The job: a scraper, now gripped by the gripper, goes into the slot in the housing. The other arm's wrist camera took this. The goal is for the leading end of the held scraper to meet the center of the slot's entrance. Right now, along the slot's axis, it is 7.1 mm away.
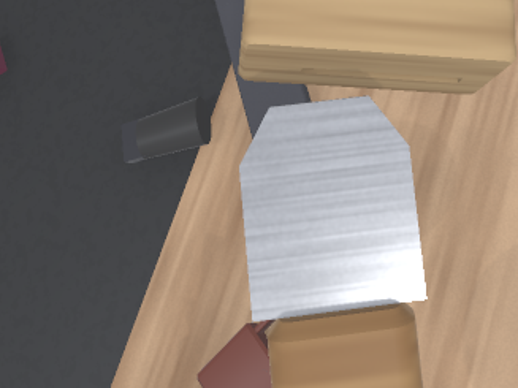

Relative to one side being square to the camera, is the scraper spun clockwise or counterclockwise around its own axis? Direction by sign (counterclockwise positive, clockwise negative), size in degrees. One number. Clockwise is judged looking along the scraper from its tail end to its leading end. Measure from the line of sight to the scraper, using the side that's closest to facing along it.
2
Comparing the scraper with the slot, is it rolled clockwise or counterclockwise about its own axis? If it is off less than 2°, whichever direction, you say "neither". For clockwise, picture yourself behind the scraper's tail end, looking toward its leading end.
counterclockwise
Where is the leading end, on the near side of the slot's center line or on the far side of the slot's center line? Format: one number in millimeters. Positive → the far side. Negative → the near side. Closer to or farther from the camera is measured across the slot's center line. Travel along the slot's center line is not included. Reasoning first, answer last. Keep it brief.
Leading end at (319, 101), slot at (381, 75)
Gap along the axis ≈ 7.1 mm
Pushed straight in, it lands at (321, 56)
Its miss has a component of 17.6 px to the near side
Scale that way ≈ 1.57 px/mm
Offset = 17.6 / 1.57 = 11.2 mm
Answer: -11.2
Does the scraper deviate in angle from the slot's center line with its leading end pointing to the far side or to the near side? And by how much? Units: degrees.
near side, 16°
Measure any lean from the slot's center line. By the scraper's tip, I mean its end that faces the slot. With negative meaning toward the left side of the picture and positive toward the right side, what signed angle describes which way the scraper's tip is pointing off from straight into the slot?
-8°
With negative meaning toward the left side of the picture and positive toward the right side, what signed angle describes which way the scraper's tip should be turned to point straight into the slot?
+8°
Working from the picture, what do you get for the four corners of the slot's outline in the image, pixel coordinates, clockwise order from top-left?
(301, 67), (463, 78), (457, 83), (300, 72)
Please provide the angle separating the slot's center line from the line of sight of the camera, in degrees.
76°
